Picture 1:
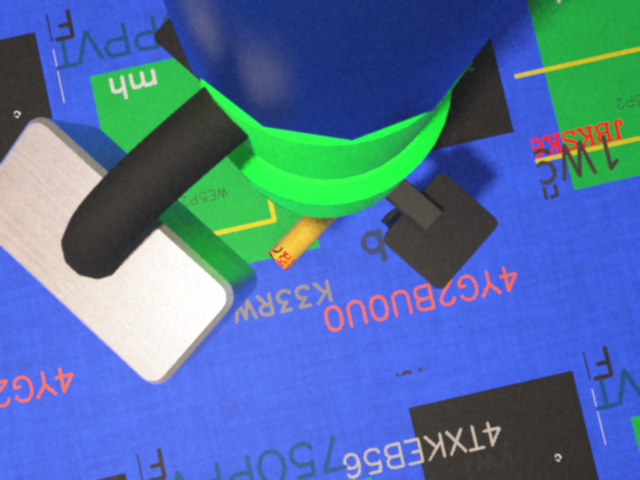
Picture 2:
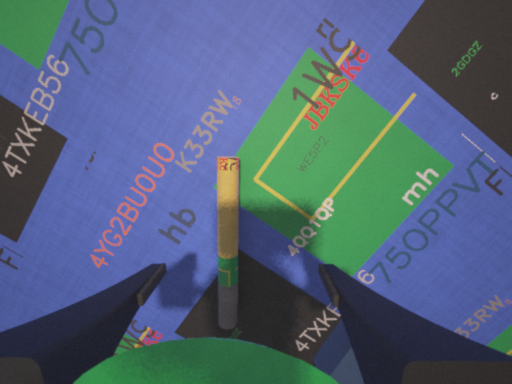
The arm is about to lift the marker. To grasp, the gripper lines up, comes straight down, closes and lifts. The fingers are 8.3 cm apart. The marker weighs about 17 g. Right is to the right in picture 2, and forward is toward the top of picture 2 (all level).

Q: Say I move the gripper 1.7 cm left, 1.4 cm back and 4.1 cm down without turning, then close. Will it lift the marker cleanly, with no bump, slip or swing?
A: No.

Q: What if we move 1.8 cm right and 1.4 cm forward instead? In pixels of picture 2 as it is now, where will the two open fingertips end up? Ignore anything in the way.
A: (198, 244) and (354, 244)

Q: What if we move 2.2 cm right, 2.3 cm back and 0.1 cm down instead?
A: (208, 302) and (353, 302)

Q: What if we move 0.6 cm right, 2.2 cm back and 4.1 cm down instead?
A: (199, 262) and (309, 262)

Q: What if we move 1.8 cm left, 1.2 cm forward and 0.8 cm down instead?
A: (139, 240) and (283, 240)

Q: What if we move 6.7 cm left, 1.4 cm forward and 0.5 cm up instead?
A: (31, 248) and (190, 247)

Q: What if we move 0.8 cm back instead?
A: (168, 280) and (317, 280)

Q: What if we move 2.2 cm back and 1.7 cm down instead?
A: (180, 284) and (309, 284)
